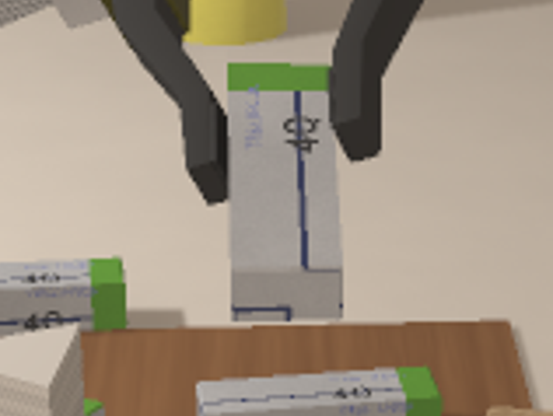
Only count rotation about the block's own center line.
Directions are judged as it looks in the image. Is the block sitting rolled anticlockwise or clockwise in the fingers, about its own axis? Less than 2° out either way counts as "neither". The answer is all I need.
clockwise

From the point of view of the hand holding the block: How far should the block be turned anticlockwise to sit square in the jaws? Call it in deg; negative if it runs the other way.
-22

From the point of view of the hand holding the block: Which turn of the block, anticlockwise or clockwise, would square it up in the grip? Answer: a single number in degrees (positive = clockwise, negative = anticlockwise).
22

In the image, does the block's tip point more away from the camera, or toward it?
toward
